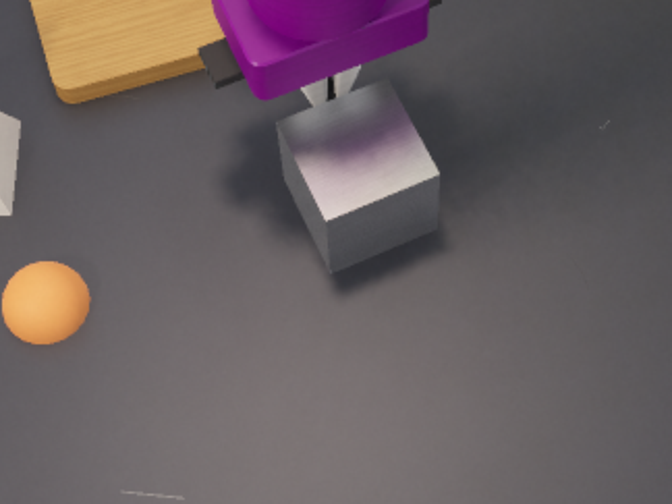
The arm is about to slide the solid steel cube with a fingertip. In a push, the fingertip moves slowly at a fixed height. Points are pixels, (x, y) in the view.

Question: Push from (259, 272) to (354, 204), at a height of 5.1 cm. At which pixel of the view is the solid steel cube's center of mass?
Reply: (358, 176)

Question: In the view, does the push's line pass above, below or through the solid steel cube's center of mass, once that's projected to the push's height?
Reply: Below it

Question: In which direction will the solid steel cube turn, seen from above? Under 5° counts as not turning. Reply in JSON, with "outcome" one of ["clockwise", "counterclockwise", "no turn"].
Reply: {"outcome": "counterclockwise"}
